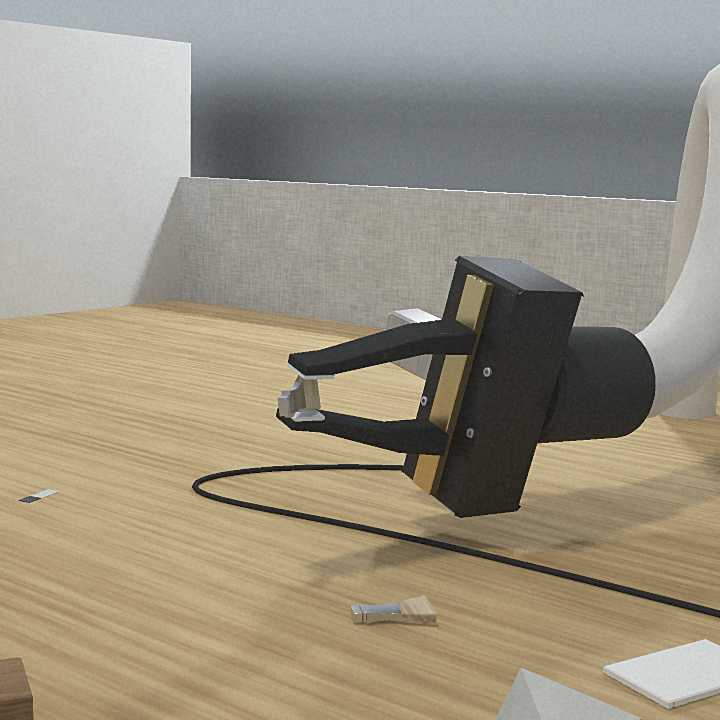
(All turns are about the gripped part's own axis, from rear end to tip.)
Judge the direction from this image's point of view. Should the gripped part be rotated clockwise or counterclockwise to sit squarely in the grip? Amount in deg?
Clockwise, 21 degrees
